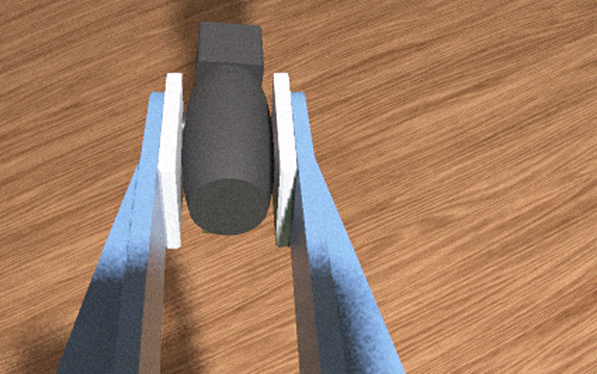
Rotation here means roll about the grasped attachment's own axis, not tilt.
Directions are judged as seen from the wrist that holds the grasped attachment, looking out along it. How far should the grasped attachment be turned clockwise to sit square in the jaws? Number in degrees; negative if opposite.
-5
